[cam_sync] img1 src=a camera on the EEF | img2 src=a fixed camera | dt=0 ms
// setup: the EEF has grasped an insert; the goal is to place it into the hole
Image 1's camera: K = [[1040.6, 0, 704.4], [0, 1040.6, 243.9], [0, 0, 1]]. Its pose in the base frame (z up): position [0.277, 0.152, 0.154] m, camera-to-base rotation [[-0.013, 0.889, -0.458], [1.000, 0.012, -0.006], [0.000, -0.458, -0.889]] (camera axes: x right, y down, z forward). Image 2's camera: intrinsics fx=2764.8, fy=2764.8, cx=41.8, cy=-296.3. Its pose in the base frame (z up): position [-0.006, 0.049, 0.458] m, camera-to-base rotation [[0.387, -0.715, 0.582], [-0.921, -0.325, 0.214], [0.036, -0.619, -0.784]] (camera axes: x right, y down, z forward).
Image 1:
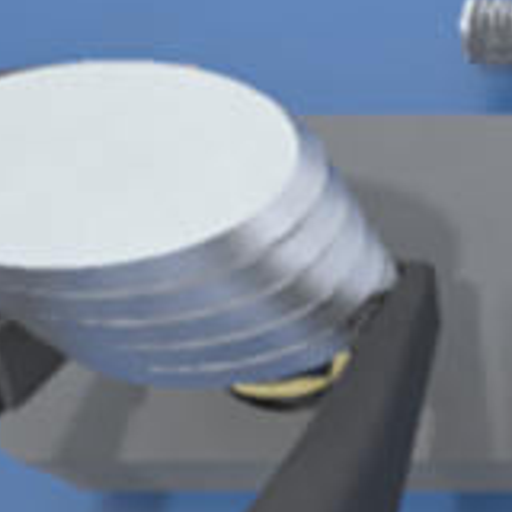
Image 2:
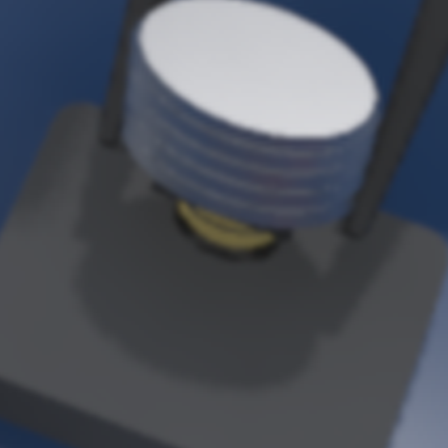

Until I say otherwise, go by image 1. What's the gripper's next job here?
It's lined up and straight, so guide it straight in.
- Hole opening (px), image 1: (293, 366)
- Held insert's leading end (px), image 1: (287, 361)
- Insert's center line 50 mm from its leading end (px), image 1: (101, 173)
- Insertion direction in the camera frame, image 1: [0.00, 0.46, 0.89]
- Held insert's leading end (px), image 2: (228, 219)
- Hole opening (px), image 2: (227, 225)
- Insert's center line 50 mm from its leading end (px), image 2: (255, 73)
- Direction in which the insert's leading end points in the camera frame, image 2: [-0.04, 0.62, 0.78]
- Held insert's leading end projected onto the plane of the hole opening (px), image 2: (227, 225)
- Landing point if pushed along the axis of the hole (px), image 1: (293, 366)
